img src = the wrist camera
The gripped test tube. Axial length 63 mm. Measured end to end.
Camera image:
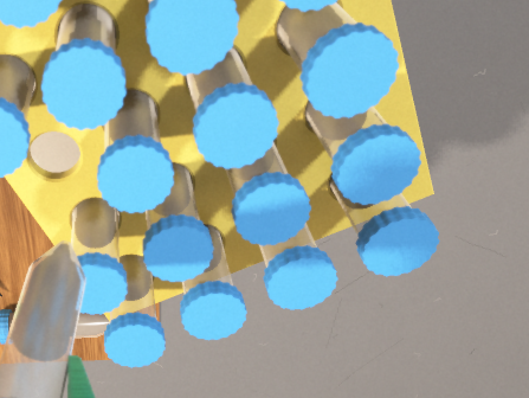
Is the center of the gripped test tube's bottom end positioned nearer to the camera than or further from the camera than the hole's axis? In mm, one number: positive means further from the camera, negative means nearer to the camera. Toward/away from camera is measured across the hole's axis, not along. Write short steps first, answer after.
Leading end at (64, 246), hole at (54, 157)
Gap along the axis ≈ 34.5 mm
Pushed straight in, it lands at (70, 179)
Its miss has a component of 20.8 px further from the camera
Scale that way ≈ 2.98 px/mm
Offset = 20.8 / 2.98 = 7.0 mm
=> 7.0
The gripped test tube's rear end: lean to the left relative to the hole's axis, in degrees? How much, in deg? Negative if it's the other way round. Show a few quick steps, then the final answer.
Leading end at (64, 246)
50 mm back along its center line: (26, 395)
If it were straight, that would be at (53, 391)
The difference has a component of 26.6 px to the left
At about 4.94 px/mm, that's 26.6 / 4.94 = 5.4 mm
Its rear end leans asin(5.4 / 50) = 6° that way, so its leading end points to the right
=> 6
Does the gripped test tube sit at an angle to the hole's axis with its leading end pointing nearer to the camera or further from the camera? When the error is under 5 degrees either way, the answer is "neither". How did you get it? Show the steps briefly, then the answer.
Leading end at (64, 246)
50 mm back along its center line: (26, 395)
If it were straight, that would be at (53, 391)
The difference has a component of 7.9 px further from the camera
At about 3.21 px/mm, that's 7.9 / 3.21 = 2.5 mm
Its rear end leans asin(2.5 / 50) = 3° that way, so its leading end points nearer to the camera
=> neither
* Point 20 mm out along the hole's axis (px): (50, 192)
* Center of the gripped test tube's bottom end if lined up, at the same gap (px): (46, 221)
